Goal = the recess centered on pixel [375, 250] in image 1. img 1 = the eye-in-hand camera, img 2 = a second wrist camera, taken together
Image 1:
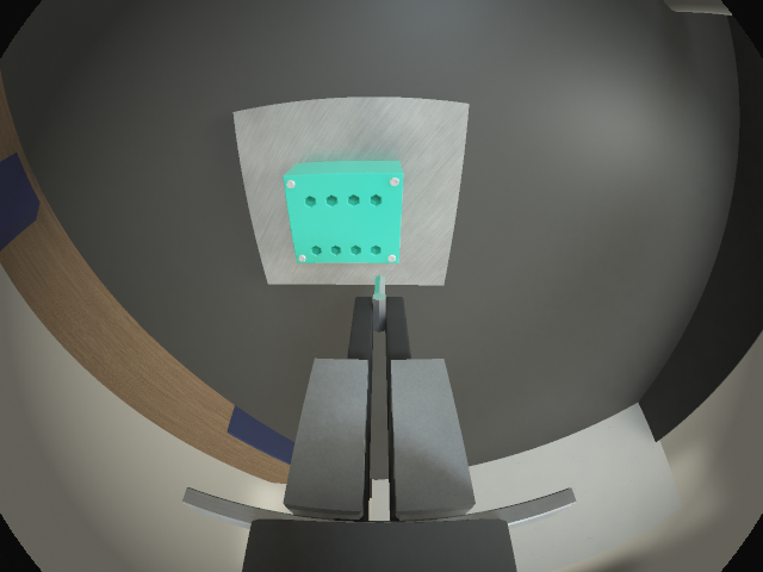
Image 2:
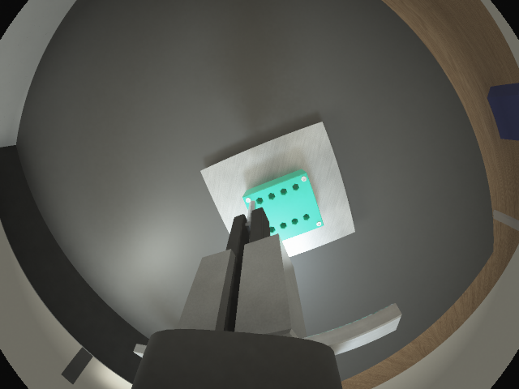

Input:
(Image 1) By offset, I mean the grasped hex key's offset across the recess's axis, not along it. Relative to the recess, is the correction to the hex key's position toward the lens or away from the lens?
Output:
Toward the lens

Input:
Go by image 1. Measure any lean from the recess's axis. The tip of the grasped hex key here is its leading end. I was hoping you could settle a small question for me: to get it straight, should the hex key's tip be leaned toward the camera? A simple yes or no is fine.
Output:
Yes

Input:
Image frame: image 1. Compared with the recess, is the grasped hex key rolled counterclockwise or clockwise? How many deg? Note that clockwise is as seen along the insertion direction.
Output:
Can't tell exactly from this view: somewhere between 19° clockwise and 14° counterclockwise. A closer look or another angle would help.

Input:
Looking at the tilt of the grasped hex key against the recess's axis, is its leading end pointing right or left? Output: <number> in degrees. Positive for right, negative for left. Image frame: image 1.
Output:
1

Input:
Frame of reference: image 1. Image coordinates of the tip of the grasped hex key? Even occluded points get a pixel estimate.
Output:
(380, 279)

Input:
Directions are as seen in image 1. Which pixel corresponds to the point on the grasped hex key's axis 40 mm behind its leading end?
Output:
(379, 316)

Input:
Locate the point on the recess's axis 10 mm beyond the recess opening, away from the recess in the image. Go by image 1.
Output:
(375, 258)

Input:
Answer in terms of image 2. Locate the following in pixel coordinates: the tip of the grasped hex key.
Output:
(252, 203)

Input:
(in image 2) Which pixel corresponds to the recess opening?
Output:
(259, 200)

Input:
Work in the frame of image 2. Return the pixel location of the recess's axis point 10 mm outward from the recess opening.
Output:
(259, 203)

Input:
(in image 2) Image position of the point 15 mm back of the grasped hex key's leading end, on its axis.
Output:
(252, 209)

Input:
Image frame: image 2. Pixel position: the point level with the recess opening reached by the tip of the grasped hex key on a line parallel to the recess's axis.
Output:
(255, 196)

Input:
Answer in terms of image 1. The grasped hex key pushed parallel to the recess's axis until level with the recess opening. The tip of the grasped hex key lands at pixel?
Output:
(380, 258)

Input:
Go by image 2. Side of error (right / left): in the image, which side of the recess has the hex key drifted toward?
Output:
Left

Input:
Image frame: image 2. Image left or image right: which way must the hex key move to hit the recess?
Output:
Image right
